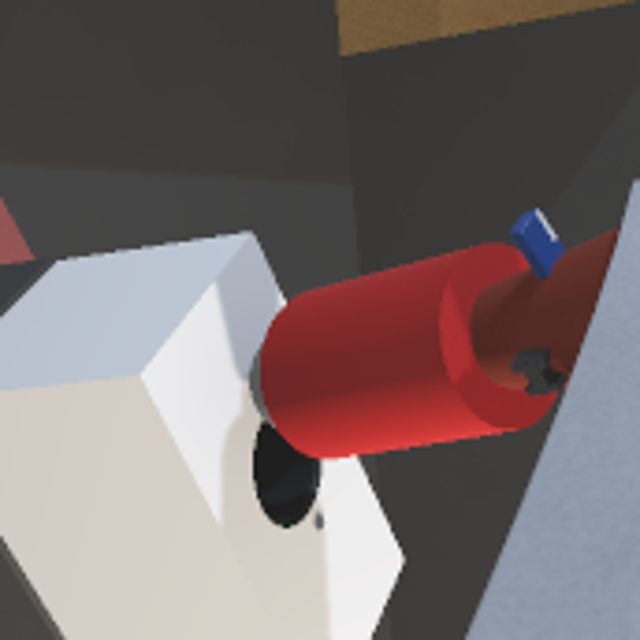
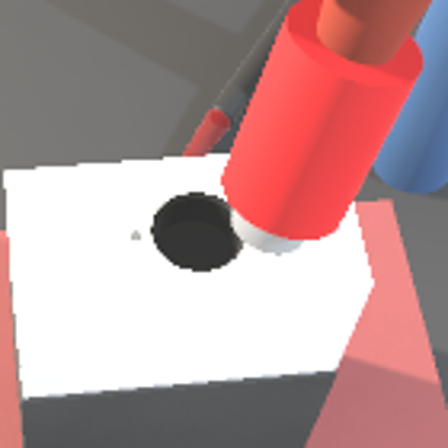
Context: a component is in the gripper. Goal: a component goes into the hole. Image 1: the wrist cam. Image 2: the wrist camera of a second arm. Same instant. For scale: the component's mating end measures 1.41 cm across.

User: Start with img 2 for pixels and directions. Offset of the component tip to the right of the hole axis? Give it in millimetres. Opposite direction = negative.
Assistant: 12
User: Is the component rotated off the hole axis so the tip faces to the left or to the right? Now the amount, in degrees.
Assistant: 9° left
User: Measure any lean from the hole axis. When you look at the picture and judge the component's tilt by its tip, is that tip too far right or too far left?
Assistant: The tip is too far left.
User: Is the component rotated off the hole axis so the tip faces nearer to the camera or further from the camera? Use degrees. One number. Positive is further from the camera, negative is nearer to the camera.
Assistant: -16
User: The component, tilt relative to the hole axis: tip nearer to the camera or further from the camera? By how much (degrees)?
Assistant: 16° nearer
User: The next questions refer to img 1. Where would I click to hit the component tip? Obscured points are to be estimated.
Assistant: (288, 380)
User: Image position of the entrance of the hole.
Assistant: (288, 462)
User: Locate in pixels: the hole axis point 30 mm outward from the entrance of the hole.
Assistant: (481, 444)
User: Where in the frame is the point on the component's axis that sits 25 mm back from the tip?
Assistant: (415, 354)
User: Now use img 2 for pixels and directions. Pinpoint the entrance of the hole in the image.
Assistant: (198, 231)
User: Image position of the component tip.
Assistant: (266, 229)
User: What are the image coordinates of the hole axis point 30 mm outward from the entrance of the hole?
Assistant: (217, 128)
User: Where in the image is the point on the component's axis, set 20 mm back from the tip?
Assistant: (306, 143)
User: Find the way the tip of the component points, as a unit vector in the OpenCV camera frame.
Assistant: [-0.24, 0.64, 0.73]
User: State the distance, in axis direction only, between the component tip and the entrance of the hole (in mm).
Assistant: 4
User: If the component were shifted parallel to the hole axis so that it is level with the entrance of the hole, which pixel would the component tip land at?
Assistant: (264, 239)
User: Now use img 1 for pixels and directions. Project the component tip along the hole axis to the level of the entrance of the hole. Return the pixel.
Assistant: (266, 383)
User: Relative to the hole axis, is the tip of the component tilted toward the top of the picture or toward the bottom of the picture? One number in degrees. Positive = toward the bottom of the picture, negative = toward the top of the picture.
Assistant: 3
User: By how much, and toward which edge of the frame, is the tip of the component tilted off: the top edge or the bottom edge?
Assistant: 3° toward the bottom edge
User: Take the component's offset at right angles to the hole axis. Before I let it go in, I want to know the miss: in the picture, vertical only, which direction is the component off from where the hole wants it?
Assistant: Up
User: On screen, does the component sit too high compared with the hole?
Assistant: Yes
